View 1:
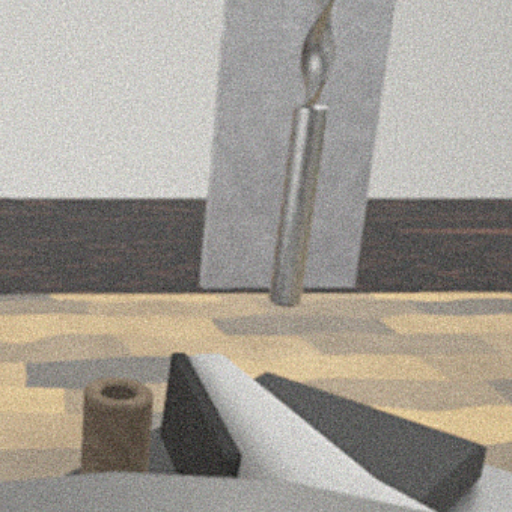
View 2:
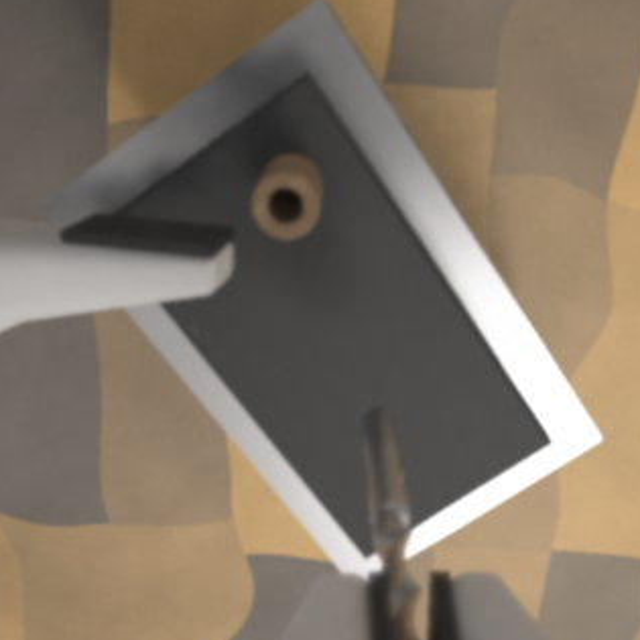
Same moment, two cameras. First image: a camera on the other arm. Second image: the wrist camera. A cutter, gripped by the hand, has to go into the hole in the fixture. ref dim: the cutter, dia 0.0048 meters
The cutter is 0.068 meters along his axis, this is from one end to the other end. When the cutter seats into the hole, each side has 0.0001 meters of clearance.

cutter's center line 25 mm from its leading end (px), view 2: (388, 499)
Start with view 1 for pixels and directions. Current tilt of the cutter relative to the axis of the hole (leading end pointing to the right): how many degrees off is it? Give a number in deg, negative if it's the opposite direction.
-1.1
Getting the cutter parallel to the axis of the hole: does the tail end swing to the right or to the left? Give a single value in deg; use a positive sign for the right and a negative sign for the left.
-1.1
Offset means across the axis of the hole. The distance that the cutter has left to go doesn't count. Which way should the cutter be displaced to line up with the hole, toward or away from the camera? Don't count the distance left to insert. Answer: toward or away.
toward
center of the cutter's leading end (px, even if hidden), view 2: (378, 421)
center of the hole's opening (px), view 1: (118, 390)
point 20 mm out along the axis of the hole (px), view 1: (126, 252)
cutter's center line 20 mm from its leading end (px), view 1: (301, 177)
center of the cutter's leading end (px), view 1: (284, 303)
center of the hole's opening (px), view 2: (285, 206)
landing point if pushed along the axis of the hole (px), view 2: (377, 403)
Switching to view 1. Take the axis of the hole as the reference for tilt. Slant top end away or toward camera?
toward
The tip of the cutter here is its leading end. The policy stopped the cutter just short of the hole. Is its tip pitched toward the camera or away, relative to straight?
Its tip is pitched toward the camera.
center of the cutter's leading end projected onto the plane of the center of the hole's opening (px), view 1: (279, 346)
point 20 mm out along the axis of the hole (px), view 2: (275, 234)
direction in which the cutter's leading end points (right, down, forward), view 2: [-0.09, -0.44, 0.89]
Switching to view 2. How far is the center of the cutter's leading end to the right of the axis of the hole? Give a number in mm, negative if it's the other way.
15.2
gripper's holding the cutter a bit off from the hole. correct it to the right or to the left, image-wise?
to the left
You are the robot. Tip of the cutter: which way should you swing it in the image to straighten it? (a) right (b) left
a
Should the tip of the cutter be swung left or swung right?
It should be swung right.
